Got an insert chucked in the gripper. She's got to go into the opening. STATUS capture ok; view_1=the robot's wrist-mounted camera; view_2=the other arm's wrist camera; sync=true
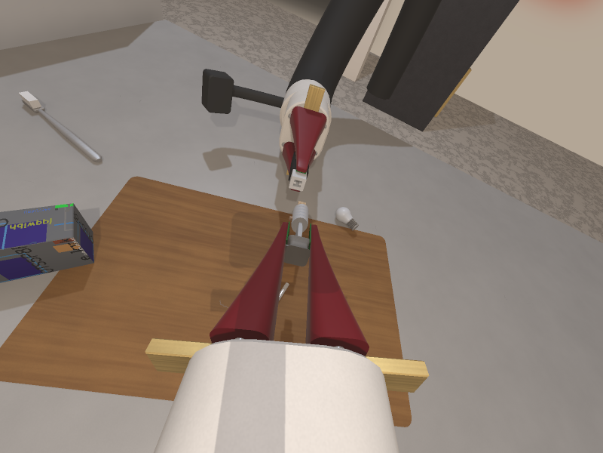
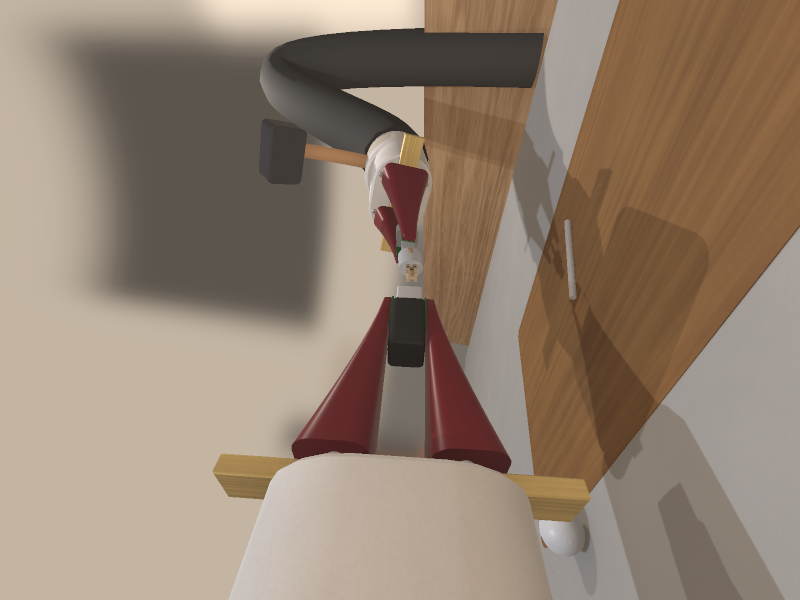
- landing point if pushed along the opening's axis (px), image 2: (410, 304)
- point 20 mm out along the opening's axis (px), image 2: (410, 275)
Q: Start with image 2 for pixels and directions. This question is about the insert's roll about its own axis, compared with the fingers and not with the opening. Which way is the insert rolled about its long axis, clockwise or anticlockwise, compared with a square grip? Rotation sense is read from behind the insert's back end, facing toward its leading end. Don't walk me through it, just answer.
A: clockwise
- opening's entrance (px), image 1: (297, 183)
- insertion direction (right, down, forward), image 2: [-0.06, 0.60, -0.79]
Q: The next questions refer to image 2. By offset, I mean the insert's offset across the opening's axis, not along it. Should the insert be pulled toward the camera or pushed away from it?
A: pulled
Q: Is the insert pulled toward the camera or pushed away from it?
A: pushed
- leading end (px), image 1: (301, 204)
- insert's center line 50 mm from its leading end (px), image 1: (297, 247)
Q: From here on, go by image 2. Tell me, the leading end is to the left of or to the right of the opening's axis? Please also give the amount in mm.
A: right, 1.1 mm
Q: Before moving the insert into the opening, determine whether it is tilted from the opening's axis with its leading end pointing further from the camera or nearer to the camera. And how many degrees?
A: further, 1°
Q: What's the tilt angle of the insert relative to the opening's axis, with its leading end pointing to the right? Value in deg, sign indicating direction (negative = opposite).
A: 6
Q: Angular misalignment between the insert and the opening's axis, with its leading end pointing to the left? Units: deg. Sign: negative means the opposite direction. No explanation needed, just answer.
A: -6
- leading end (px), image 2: (412, 277)
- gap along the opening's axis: 25.8 mm
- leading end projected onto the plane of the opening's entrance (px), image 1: (302, 186)
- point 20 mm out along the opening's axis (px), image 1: (295, 197)
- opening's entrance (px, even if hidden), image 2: (409, 296)
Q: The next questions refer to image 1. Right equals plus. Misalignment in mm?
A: 5.0 mm
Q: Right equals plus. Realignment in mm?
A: -5.0 mm
